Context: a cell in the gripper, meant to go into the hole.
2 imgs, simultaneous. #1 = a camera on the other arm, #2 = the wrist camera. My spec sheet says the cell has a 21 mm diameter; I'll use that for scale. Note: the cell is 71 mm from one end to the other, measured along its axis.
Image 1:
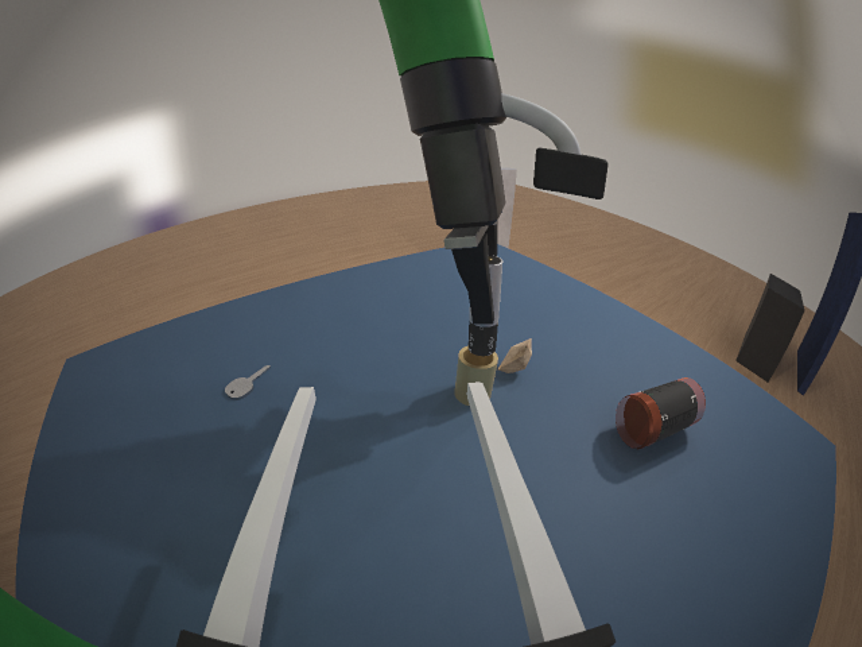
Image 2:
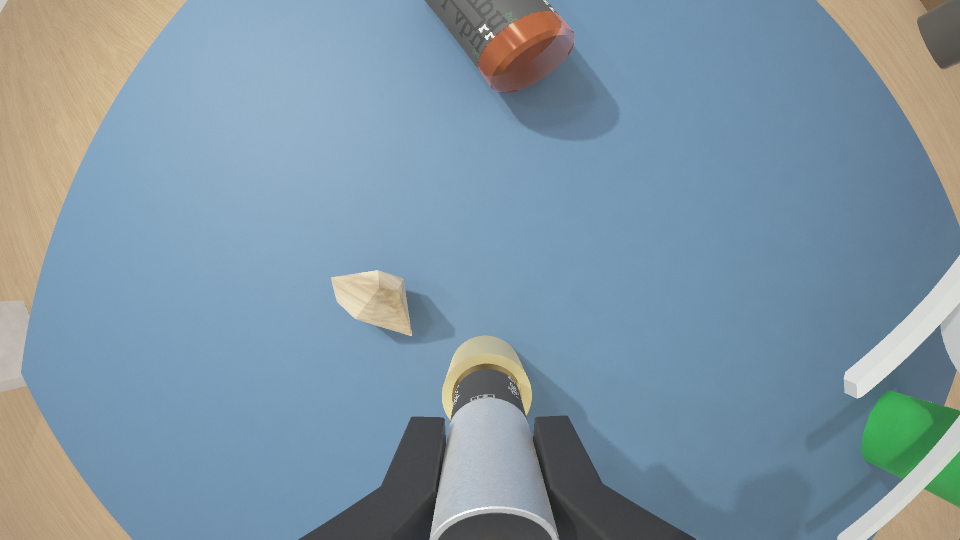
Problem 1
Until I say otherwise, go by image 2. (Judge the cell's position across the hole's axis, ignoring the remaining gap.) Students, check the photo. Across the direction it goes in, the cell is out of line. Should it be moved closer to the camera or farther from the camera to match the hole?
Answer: Farther

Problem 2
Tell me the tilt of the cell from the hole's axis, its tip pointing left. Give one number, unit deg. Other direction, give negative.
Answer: 0

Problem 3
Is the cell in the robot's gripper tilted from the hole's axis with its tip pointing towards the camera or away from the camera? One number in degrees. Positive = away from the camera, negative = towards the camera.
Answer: -4

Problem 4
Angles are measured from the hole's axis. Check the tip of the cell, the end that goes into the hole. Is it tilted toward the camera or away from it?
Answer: Toward the camera
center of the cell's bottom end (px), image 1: x=481, y=348
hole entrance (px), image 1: x=478, y=356
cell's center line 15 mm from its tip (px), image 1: x=483, y=331
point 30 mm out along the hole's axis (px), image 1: x=483, y=322
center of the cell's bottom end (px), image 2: x=487, y=399
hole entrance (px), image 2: x=486, y=397
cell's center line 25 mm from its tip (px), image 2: x=489, y=434
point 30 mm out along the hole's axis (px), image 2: x=488, y=431
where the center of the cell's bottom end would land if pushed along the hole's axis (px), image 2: x=486, y=392
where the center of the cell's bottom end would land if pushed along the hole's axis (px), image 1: x=480, y=356

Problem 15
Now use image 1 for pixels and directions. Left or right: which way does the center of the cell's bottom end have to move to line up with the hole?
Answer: left

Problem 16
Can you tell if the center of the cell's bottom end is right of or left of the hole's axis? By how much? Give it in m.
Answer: 0.002 m right

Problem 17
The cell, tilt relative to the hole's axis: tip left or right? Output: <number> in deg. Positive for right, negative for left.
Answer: 4
